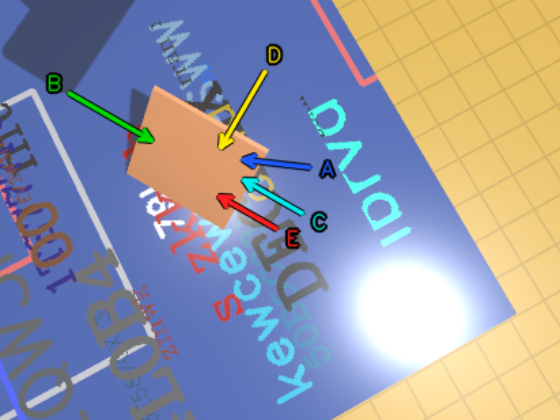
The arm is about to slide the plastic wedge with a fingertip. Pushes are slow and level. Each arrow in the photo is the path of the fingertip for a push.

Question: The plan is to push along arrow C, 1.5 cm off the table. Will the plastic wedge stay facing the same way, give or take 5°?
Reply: Yes.
